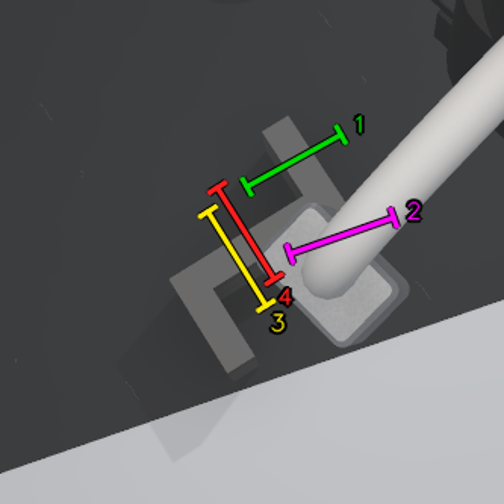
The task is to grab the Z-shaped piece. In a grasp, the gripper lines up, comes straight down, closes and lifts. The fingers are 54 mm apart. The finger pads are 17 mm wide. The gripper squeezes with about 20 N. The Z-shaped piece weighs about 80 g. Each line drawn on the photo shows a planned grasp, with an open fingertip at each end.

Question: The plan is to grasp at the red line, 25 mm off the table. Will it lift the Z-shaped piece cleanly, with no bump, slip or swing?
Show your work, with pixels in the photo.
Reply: Open fingertips: [217, 187] and [274, 279]
Way in: clear.
The fingers overlap it by 10 mm from their tips.
Width at the pads: 14 mm
Once gripped, the pads press on it head-on.
Weight: about 80 g
Center of mass: [260, 249], 2 mm horizontally from the middle of where it's gripped
The pads can hold that.
Answer: Yes.
